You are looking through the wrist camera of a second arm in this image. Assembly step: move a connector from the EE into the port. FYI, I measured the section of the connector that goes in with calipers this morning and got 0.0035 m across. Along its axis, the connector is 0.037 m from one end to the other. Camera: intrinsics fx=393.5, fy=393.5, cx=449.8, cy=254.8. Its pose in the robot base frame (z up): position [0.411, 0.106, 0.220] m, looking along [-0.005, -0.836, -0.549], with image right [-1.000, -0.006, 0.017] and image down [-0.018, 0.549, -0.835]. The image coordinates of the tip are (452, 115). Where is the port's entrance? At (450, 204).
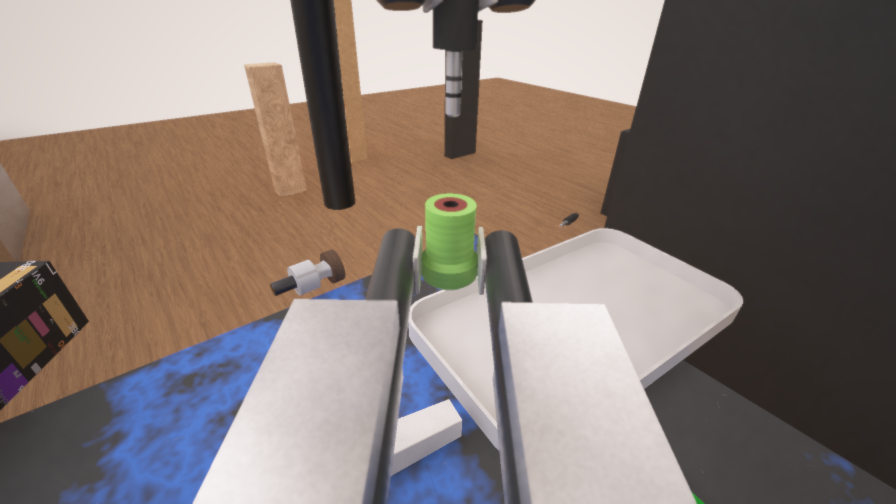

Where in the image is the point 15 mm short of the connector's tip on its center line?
(454, 43)

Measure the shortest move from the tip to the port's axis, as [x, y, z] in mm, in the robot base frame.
[0.1, -0.1, 0.0]

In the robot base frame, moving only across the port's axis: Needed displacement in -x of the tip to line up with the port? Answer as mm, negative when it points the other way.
0

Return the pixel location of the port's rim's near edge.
(450, 207)

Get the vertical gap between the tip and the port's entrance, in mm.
23

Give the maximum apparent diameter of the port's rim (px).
16

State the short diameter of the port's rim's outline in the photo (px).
7

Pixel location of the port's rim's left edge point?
(442, 204)

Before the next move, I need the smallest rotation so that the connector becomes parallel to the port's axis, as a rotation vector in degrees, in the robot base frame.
[0, 0, 0]

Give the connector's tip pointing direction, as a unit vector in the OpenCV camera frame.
[-0.02, 0.84, 0.54]

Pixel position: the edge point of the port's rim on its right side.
(458, 204)

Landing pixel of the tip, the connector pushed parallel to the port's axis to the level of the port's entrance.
(451, 204)

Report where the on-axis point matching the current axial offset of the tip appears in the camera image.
(452, 115)
